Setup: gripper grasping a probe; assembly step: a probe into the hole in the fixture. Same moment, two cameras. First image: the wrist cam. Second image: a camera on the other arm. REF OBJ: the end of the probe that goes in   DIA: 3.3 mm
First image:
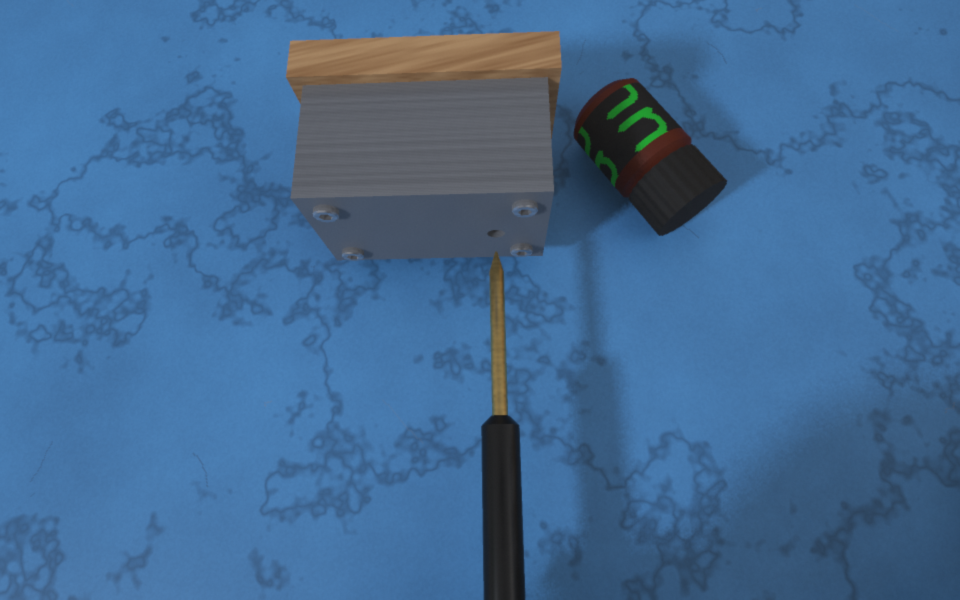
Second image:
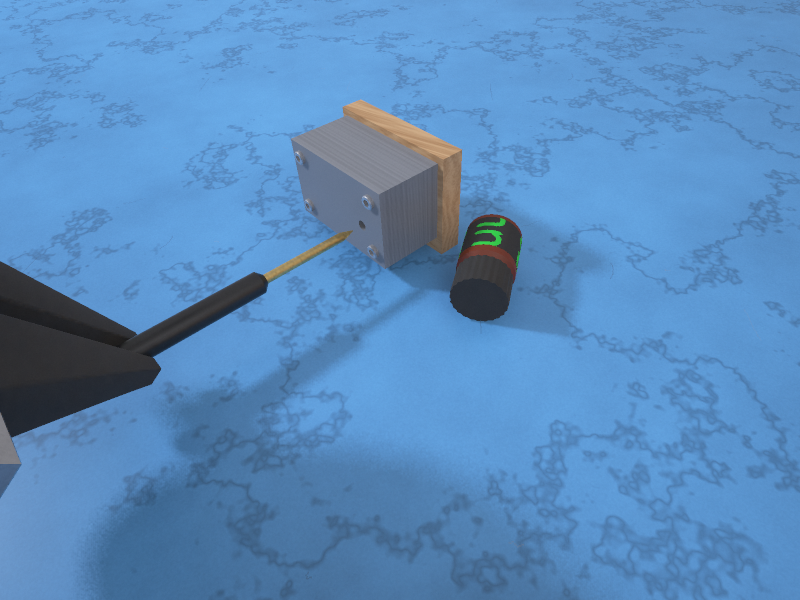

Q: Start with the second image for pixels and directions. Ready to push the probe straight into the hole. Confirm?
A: Yes. It's lined up and straight, so push it straight in.
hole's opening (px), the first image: (496, 233)
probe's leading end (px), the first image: (496, 251)
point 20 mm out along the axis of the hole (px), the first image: (497, 318)
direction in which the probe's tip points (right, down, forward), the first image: [-0.01, -0.95, 0.31]
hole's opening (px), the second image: (362, 225)
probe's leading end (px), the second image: (352, 230)
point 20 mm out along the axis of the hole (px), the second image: (316, 250)
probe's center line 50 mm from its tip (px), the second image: (227, 300)
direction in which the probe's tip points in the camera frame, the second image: [0.73, -0.50, 0.46]
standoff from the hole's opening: 4 mm
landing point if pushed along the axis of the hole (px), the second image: (362, 225)
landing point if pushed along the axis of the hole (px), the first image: (495, 233)
